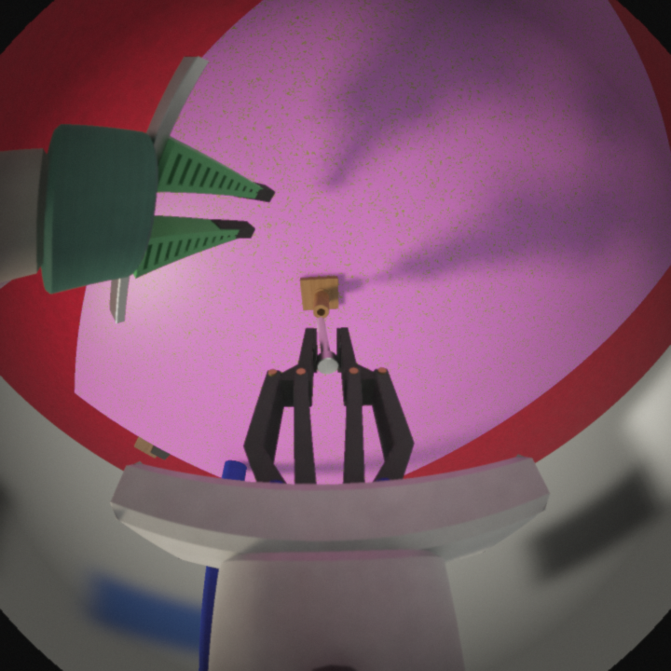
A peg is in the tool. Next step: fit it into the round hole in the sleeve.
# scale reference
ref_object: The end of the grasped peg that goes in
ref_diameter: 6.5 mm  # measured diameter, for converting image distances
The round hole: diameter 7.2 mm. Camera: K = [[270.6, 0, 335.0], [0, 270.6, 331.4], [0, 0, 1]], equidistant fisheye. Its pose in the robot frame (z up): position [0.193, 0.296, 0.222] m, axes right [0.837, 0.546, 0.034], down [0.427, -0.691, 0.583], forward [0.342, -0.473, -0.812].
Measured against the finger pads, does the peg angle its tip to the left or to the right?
Left
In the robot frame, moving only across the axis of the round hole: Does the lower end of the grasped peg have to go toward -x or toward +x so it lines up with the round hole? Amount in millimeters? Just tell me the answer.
0.0 mm
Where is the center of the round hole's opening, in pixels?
(321, 312)
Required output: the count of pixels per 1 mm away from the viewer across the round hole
1.0
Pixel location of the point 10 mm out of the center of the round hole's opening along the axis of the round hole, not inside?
(321, 318)
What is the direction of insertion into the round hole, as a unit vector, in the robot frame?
[0.00, 0.00, -1.00]
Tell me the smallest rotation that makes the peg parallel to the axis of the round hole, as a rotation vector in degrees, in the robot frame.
[4, -4, 0]
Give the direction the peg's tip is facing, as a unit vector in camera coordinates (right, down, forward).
[-0.13, -0.57, 0.81]
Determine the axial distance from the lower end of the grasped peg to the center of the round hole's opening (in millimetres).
12.4 mm
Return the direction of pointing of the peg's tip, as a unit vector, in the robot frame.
[-0.07, -0.06, -1.00]
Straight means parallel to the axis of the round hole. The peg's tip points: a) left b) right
a
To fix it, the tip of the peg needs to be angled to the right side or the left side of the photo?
It needs to be angled to the right side.
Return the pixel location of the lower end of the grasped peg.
(320, 320)
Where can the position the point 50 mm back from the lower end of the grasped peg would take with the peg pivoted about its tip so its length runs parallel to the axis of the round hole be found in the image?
(320, 364)
